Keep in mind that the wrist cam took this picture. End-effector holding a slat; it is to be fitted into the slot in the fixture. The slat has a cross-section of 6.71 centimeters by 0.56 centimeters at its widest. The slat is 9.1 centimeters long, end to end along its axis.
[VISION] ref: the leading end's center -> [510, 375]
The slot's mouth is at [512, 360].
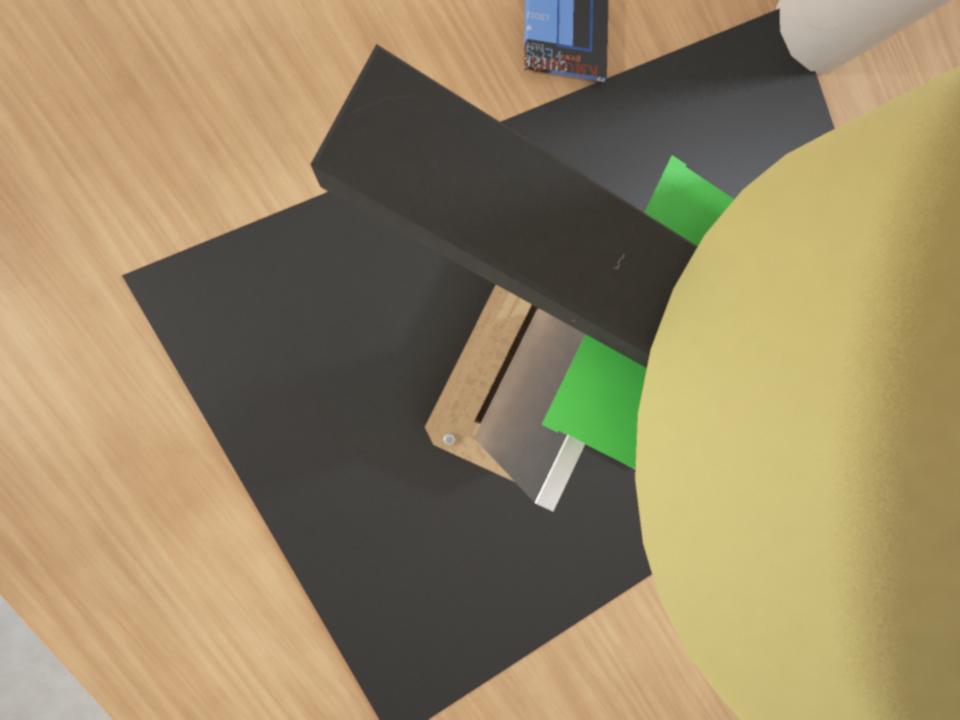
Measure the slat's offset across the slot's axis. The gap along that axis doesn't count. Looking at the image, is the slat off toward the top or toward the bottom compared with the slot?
It's off toward the bottom of the image.
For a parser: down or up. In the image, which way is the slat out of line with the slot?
down
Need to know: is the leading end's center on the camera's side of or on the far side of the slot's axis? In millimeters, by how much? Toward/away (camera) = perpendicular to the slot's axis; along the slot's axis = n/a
1 mm to the camera's side
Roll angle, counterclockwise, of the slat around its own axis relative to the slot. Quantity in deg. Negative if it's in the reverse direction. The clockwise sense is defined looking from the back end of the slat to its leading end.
0
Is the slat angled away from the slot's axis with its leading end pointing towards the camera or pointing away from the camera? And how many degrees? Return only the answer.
2° away
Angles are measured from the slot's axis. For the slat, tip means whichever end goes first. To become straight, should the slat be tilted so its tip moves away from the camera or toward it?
It should be tilted so its tip moves toward the camera.
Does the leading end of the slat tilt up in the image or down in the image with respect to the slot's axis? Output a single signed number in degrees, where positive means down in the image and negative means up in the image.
+1
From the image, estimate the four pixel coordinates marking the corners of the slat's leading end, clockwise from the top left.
[537, 309], [547, 314], [484, 443], [473, 438]
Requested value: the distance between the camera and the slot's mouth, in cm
21.5 cm
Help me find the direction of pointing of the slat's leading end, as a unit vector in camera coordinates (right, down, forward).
[-0.19, -0.02, 0.98]
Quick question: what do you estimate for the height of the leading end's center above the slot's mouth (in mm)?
6
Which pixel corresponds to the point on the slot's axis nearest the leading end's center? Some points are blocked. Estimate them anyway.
[515, 360]
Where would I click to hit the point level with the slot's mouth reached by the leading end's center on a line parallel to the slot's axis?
[507, 374]
